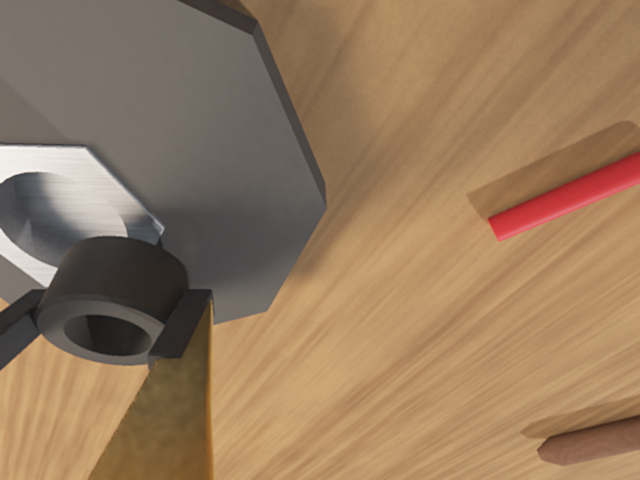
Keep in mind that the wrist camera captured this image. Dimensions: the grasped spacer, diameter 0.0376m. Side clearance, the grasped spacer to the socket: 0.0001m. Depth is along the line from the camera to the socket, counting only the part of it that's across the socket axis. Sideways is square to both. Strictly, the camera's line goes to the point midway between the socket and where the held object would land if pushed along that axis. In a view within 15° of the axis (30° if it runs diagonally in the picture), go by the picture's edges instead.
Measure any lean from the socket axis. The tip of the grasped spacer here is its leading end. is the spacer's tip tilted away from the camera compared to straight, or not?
no
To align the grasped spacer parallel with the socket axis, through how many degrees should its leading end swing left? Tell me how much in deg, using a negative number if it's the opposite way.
-6
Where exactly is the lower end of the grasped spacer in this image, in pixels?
x=130, y=277
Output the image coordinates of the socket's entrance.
x=61, y=226
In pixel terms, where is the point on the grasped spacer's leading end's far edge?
x=109, y=304
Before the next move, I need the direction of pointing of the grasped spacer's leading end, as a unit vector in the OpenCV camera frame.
[-0.01, -0.74, 0.68]
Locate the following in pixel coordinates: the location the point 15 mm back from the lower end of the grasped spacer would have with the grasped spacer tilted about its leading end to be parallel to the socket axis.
x=111, y=315
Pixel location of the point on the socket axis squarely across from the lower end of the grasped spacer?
x=50, y=242
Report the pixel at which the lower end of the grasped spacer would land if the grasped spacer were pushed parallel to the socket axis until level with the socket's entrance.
x=137, y=261
